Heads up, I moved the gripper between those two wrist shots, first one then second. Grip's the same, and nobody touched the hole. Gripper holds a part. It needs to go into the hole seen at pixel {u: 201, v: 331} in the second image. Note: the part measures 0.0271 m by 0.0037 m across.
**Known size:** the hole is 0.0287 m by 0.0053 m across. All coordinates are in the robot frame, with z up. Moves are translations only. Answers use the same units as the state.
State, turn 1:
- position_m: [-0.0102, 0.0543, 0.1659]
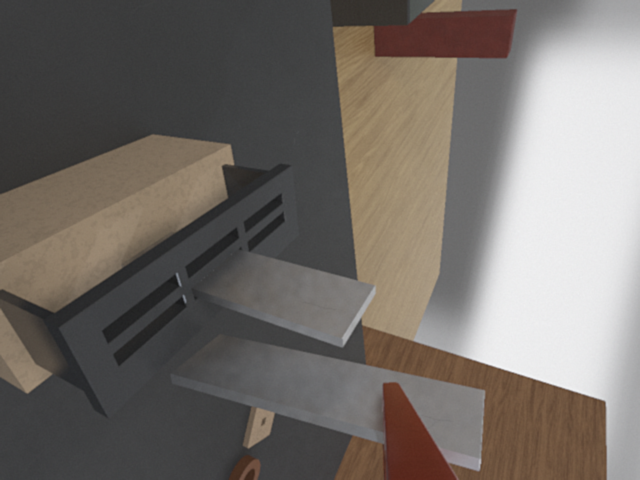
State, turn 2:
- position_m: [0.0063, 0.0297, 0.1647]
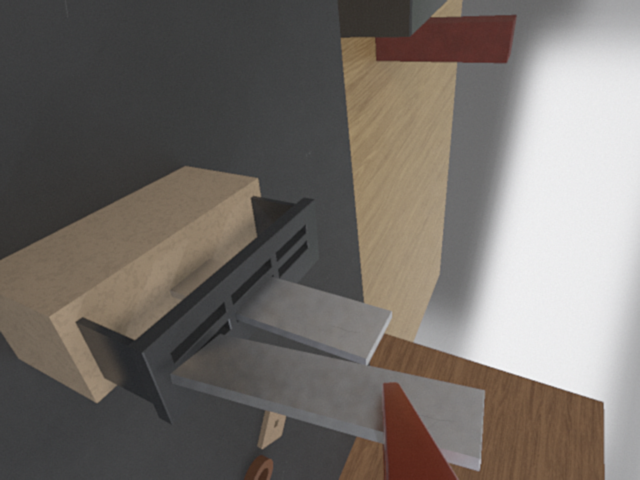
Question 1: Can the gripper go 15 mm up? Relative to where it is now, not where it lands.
[0.0000, 0.0000, 0.0150]
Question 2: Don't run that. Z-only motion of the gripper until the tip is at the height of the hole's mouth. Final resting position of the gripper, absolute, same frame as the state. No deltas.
[0.0063, 0.0297, 0.1623]
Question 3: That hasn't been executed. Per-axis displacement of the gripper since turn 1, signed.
[0.0165, -0.0246, -0.0012]
